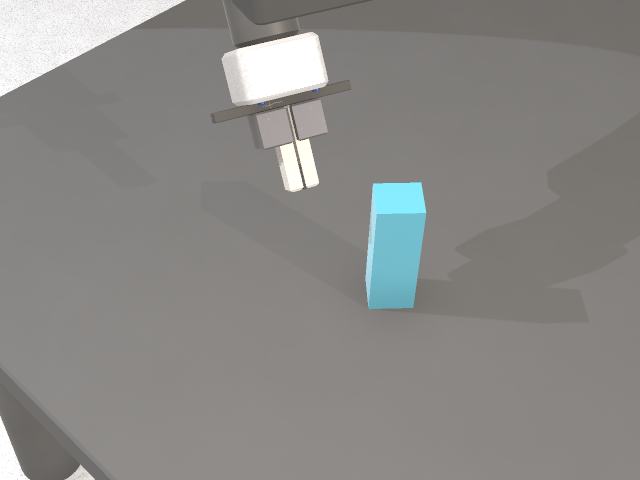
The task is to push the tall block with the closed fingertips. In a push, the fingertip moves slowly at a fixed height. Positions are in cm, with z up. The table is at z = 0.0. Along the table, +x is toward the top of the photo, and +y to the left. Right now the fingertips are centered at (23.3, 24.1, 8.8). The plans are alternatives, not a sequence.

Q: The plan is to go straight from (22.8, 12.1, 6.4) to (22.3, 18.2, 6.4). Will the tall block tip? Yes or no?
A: Yes

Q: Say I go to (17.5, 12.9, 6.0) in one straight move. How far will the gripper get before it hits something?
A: About 4.0 cm
